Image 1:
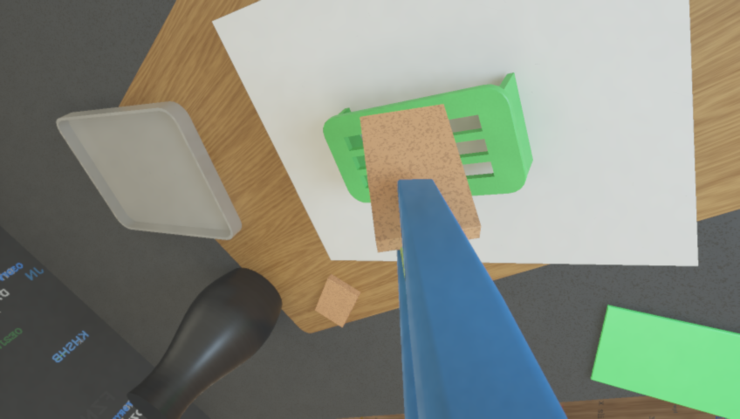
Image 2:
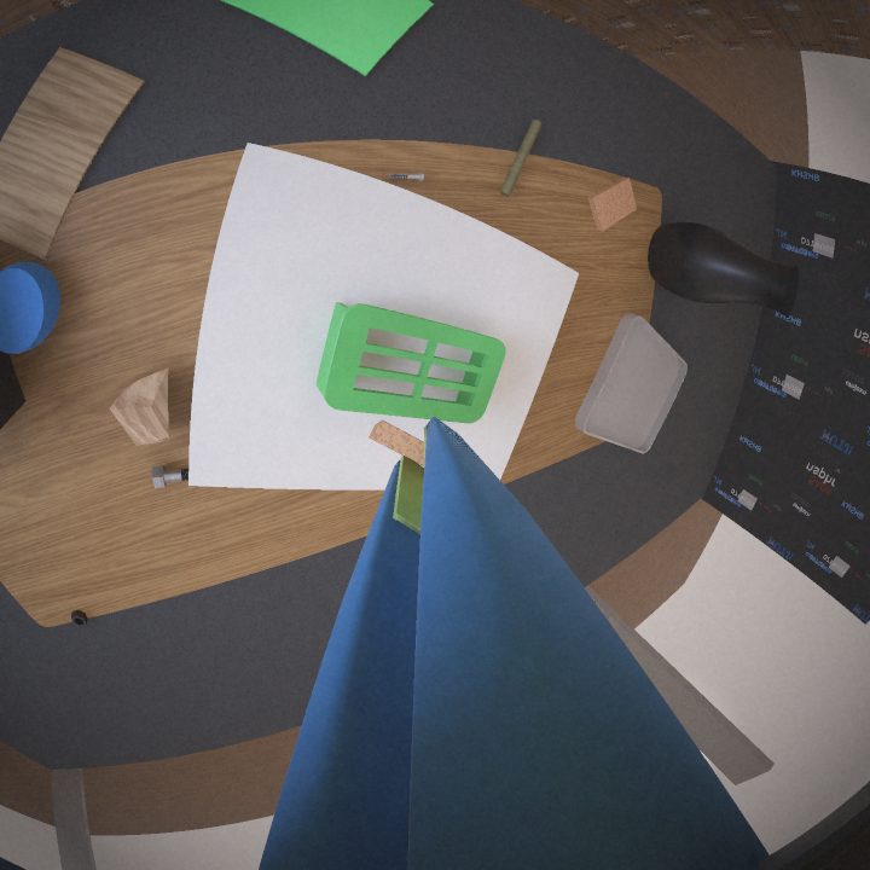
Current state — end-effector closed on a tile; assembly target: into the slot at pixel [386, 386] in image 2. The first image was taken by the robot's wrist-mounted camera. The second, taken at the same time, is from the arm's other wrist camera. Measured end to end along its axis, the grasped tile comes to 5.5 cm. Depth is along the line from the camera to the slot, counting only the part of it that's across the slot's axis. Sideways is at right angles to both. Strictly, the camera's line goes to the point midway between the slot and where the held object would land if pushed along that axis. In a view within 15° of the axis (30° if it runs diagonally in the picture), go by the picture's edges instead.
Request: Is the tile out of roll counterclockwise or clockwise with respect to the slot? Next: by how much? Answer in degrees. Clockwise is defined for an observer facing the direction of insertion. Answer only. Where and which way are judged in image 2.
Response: 18° clockwise
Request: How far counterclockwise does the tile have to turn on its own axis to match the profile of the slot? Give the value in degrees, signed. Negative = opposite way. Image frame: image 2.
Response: 18
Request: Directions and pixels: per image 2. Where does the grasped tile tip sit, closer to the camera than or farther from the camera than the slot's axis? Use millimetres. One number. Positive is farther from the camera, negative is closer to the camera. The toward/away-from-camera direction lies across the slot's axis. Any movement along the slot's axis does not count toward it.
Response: 12.1
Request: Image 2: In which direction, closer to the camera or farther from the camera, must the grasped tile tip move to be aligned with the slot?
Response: Closer
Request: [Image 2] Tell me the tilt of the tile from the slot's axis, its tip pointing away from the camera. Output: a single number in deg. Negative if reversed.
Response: 33
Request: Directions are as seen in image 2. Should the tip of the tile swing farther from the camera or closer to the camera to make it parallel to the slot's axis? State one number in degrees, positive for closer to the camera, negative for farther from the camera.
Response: 33
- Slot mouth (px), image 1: [443, 128]
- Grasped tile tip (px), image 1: [402, 116]
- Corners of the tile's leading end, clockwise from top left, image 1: [359, 116], [443, 103], [443, 116], [361, 129]
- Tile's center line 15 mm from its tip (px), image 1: [408, 145]
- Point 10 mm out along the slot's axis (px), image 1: [435, 139]
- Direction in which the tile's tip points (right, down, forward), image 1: [-0.10, -0.78, 0.62]
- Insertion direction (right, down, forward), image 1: [0.43, -0.57, 0.70]
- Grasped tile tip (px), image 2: [403, 447]
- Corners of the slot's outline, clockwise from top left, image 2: [357, 374], [418, 383], [414, 398], [353, 390]
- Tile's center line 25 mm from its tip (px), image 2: [410, 450]
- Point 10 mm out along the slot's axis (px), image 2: [395, 394]
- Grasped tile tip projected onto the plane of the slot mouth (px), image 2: [381, 422]
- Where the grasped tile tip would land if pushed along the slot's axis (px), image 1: [426, 89]
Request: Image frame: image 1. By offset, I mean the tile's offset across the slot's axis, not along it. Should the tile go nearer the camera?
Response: No
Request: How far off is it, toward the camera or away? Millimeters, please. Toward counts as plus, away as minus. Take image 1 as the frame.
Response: +8.8 mm
